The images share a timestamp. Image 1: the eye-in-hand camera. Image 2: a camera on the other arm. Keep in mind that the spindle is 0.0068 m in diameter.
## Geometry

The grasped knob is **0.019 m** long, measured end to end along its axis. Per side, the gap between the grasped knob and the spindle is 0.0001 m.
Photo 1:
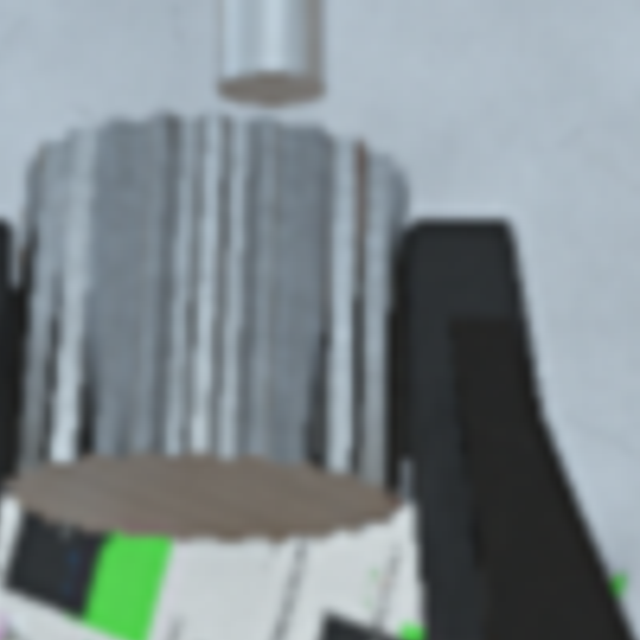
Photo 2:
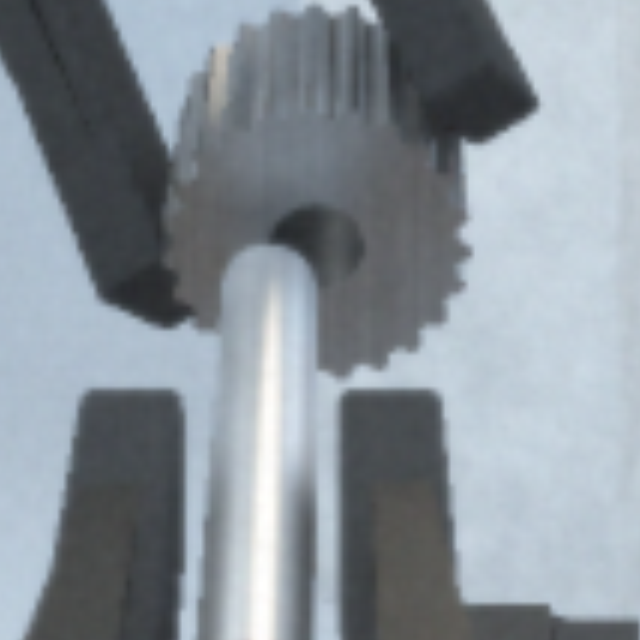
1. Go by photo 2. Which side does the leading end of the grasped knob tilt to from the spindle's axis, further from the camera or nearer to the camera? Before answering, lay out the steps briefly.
Leading end at x=316, y=247
10 mm back along its center line: x=318, y=184
If it were straight, that would be at x=316, y=189
The difference has a component of 5.2 px nearer to the camera
At about 11.82 px/mm, that's 5.2 / 11.82 = 0.4 mm
Its rear end leans asin(0.4 / 10) = 2° that way, so its leading end points further from the camera
=> Further
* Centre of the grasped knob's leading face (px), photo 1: x=217, y=178
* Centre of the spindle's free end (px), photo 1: x=271, y=89
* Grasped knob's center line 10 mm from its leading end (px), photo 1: x=210, y=343
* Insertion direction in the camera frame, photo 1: [0.00, -0.88, 0.47]
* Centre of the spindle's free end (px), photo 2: x=269, y=287
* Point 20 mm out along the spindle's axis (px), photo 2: x=273, y=170
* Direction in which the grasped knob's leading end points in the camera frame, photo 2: [-0.01, 0.33, -0.95]
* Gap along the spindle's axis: 5.1 mm
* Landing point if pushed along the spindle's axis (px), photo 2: x=316, y=278
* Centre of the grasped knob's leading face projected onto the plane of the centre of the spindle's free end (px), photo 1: x=218, y=96
